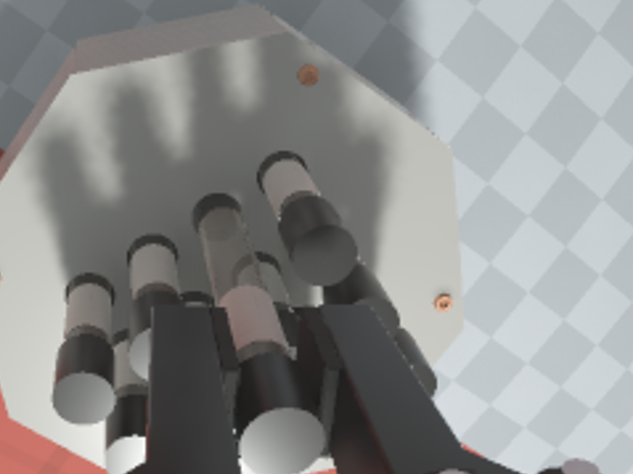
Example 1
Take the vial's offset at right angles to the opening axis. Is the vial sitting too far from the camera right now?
No
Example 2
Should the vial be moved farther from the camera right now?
Yes
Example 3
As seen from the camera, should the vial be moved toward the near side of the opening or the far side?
far
